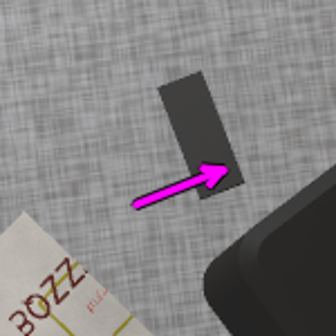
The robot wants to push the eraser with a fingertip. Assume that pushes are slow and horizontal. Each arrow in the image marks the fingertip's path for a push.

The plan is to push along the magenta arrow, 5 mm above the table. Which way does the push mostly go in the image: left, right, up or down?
right

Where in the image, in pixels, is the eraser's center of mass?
(201, 135)

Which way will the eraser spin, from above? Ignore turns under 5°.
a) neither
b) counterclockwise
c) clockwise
b
